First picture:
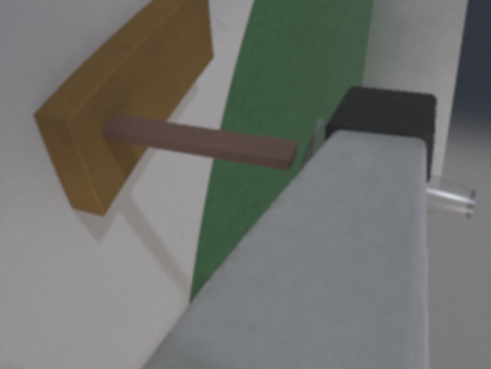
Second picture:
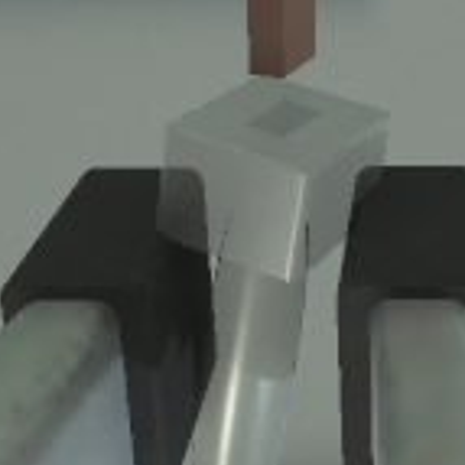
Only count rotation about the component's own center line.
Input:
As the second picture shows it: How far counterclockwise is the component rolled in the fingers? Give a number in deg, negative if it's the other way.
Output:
-20.0
